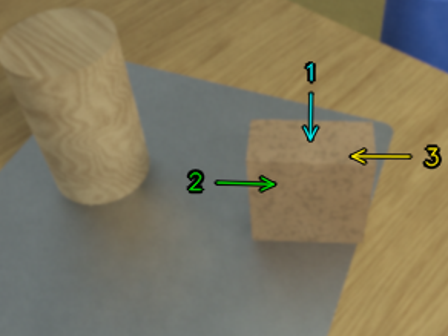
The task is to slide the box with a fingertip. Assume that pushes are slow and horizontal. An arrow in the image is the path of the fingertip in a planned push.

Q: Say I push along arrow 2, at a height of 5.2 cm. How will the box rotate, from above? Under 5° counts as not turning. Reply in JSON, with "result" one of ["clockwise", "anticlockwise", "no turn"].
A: {"result": "anticlockwise"}
